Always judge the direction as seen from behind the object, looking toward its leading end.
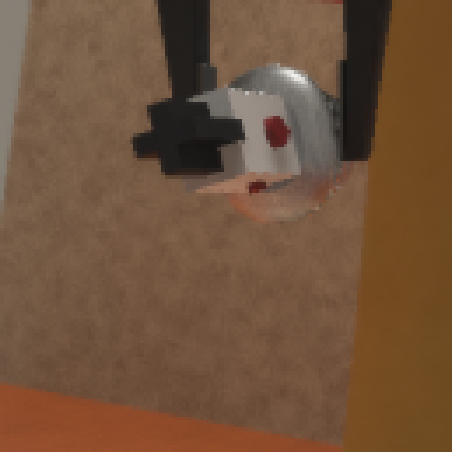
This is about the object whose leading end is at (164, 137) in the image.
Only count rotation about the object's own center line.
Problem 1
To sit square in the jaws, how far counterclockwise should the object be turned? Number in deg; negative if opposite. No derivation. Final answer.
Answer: +15
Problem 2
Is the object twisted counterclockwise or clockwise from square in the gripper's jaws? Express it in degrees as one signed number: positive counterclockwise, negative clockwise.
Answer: -15
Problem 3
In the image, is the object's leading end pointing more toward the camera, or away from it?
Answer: Toward
